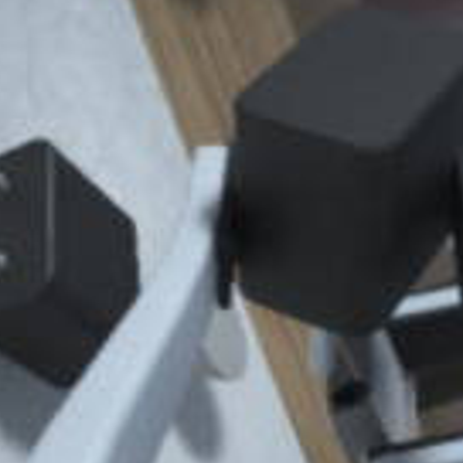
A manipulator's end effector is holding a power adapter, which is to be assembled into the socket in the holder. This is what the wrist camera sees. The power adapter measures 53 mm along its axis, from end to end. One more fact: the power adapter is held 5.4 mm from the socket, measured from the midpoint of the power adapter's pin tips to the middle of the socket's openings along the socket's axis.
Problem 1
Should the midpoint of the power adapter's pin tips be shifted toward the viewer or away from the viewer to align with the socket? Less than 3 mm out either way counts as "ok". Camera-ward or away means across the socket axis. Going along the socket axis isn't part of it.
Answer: ok
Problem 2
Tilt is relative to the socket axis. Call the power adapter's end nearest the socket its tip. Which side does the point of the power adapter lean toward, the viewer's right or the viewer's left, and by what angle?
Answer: The viewer's left, 21°
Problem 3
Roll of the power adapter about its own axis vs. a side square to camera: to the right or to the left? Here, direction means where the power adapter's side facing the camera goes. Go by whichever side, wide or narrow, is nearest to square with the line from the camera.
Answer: left
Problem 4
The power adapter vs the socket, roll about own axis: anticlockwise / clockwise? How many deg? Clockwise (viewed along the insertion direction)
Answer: 27° clockwise
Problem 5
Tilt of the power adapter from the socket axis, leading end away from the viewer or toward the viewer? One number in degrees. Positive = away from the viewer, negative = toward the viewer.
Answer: 7
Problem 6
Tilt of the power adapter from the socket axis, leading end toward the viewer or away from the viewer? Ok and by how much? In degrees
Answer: 7° away
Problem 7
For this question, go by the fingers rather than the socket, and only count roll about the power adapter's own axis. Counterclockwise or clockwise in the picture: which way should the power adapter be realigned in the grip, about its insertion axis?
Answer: counterclockwise
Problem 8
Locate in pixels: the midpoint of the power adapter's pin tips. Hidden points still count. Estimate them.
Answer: (347, 334)
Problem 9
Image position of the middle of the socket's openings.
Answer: (348, 355)
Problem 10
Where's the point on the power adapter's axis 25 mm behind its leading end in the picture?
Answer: (354, 220)
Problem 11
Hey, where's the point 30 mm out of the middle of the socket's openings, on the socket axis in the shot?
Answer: (287, 229)
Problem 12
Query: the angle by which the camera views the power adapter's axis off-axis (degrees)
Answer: 47
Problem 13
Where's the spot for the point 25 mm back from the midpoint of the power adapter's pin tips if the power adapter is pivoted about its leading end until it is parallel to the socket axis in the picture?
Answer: (296, 226)
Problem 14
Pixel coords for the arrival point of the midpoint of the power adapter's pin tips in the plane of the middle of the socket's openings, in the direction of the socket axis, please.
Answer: (357, 355)
